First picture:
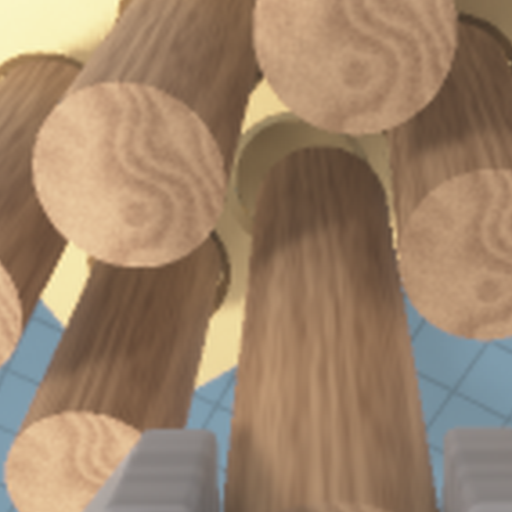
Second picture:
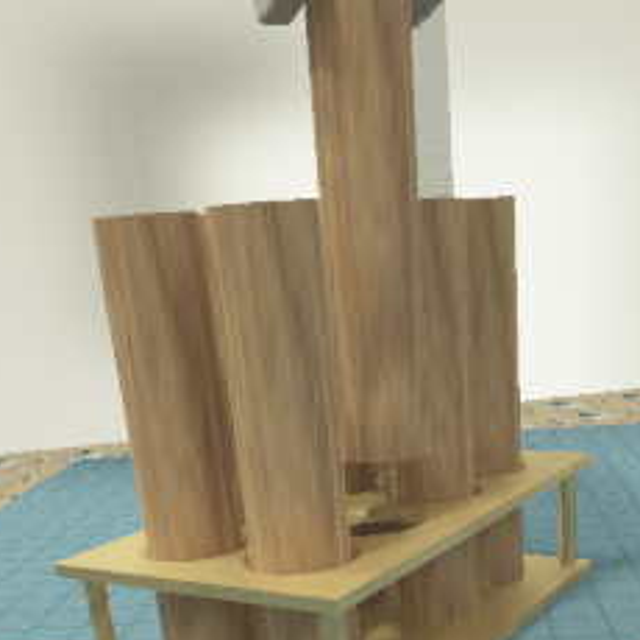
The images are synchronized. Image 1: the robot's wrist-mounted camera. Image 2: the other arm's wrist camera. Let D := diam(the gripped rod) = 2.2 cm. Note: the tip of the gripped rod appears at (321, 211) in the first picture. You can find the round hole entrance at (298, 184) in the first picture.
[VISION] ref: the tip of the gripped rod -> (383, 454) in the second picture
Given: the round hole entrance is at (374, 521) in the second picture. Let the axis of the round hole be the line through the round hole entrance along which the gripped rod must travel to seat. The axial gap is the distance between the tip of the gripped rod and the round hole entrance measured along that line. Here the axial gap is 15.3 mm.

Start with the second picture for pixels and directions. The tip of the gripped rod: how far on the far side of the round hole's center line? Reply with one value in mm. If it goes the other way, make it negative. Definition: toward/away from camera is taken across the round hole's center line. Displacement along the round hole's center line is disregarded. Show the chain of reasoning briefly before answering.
The second picture: tip at (383, 454), round hole at (374, 521)
The first picture: tip at (321, 211), round hole at (298, 184)
Let g be the gap along the axis, d the offset away from the second picture's camera, and s the offset to the right in the second picture
s ≈ 3.6 mm
In the second picture it looks 15.5 mm out along the axis: 0.97 g + 0.25 d = 15.5
In the first picture it looks 3.8 mm out along the axis: 0.34 g - 0.89 d + 0.3 s = 3.8
Solving: g = 15.3 mm, d = 2.8 mm
Final answer: 2.8
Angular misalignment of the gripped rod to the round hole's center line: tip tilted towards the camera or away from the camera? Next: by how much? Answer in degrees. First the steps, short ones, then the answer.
If it were straight, the gripped rod would be seen about 79° from end-on
It's seen about 81° from end-on
Its tail end leans 81 - 79 = 2° away from the camera, so its tip points towards the camera
Final answer: 2 deg towards
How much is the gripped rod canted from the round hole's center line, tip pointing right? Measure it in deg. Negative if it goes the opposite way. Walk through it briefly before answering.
Tip at (383, 454)
50 mm back along its center line: (370, 227)
If it were straight, that would be at (366, 227)
The difference has a component of 4.1 px right
At about 4.5 px/mm, that's 4.1 / 4.5 = 0.9 mm
Its tail end leans asin(0.9 / 50) = 1° that way, so its tip points left
Final answer: -1
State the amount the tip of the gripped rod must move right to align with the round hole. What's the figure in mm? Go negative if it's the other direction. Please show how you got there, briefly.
Tip at (383, 454), round hole at (374, 521)
Gap along the axis ≈ 15.3 mm
Pushed straight in, it lands at (388, 517)
Its miss has a component of 14.8 px right
Scale that way ≈ 4.08 px/mm
Offset = 14.8 / 4.08 = 3.6 mm
Final answer: -3.6
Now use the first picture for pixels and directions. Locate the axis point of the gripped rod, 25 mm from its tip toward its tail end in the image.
(323, 269)
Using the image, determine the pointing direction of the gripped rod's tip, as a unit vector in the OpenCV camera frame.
[-0.04, -0.52, 0.85]
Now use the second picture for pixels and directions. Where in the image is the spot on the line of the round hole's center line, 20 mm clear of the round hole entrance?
(367, 438)
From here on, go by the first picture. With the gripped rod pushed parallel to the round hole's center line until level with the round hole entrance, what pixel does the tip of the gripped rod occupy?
(323, 179)
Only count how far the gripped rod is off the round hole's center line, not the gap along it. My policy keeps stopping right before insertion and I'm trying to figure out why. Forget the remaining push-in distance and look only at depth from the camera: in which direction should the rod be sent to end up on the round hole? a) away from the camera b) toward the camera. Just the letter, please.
a
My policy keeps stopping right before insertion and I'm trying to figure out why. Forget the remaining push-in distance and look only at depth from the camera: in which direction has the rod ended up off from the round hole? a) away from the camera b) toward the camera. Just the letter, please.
b
